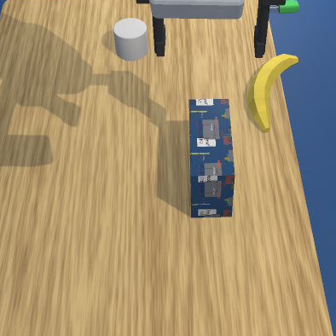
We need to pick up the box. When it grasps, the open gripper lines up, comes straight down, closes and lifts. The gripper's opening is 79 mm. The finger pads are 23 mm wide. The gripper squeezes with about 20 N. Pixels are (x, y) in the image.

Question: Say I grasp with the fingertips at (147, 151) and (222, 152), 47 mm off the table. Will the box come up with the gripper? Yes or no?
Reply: No
